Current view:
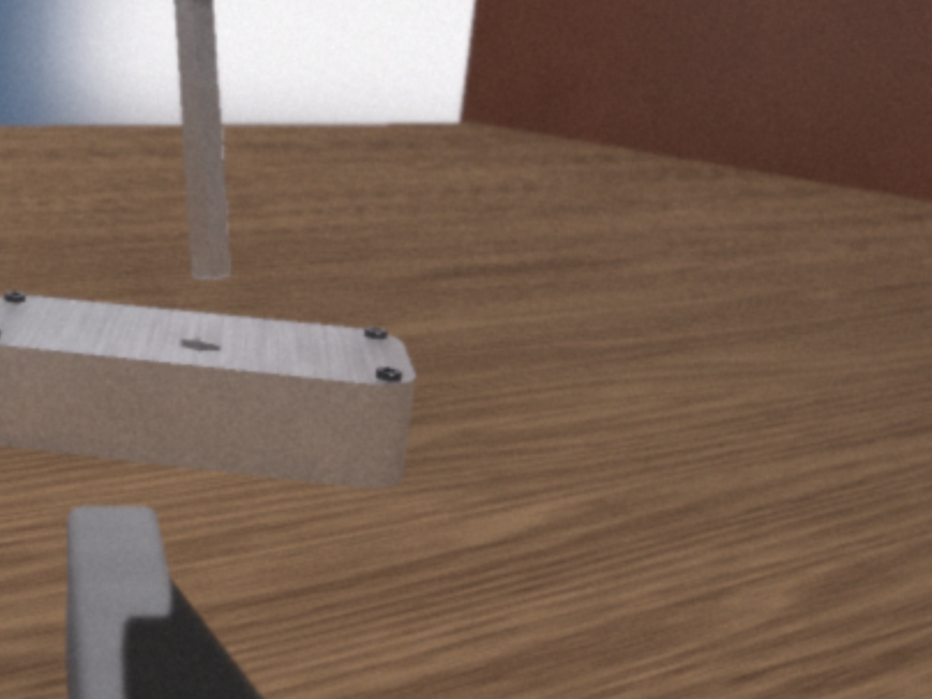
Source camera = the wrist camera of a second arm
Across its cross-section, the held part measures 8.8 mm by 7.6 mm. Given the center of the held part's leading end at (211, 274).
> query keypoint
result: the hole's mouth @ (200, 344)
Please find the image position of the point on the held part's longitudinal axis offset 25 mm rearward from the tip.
(203, 153)

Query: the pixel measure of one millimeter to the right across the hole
4.9

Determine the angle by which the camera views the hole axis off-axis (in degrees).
75°

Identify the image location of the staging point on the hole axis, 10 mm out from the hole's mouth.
(204, 297)

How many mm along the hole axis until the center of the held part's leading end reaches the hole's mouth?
14.8 mm

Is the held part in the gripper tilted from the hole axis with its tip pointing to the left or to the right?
Right

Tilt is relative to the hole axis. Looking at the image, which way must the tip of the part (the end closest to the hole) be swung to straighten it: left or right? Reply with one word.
left

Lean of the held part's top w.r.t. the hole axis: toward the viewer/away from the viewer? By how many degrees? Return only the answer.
Toward, 3°

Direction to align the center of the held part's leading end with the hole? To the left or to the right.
Left
